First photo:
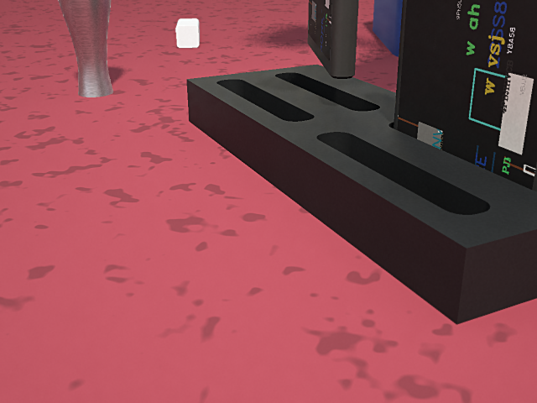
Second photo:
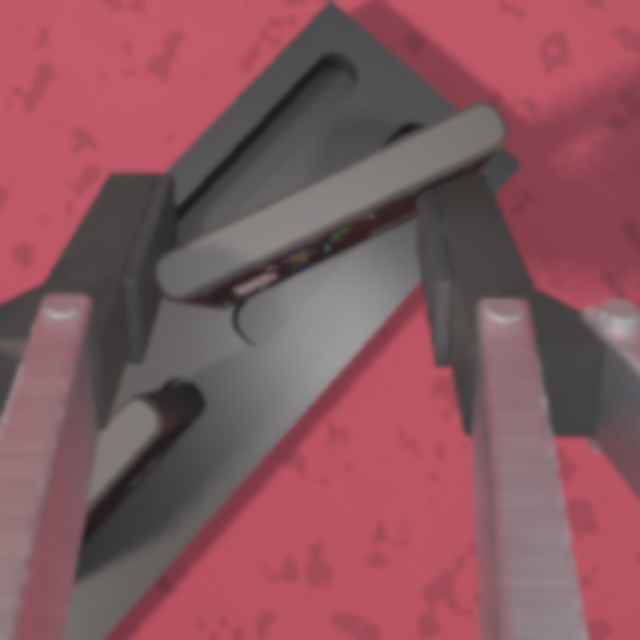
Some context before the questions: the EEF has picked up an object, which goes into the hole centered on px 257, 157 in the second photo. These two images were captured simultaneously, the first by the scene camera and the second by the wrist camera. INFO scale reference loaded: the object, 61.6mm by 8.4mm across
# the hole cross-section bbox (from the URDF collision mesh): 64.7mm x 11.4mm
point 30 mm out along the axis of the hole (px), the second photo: (245, 131)
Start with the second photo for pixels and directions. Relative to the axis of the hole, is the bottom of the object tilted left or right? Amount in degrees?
0°
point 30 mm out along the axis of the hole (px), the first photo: (259, 11)
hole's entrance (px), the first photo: (260, 97)
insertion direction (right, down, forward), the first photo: [0.01, 0.92, 0.40]
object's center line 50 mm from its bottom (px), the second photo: (332, 208)
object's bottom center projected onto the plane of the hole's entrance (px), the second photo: (335, 240)
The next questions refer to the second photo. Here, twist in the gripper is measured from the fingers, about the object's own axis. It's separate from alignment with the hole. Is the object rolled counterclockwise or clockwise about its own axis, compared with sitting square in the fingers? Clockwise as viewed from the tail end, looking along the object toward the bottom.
counterclockwise
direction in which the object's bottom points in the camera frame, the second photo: [0.05, 0.25, 0.97]
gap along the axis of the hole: 11 mm
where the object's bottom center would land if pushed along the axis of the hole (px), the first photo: (327, 90)
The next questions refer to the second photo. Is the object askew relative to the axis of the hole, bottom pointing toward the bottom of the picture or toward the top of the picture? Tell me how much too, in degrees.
up, 1°
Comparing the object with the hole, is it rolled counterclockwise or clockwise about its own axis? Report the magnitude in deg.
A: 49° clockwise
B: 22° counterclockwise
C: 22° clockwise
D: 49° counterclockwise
C
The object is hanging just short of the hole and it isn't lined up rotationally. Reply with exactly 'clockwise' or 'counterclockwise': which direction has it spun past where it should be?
clockwise
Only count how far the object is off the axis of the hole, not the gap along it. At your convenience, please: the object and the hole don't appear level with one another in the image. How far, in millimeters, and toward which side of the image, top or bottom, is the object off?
Toward the bottom, 20 mm
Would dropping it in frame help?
No
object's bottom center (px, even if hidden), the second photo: (335, 235)
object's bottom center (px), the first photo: (328, 59)
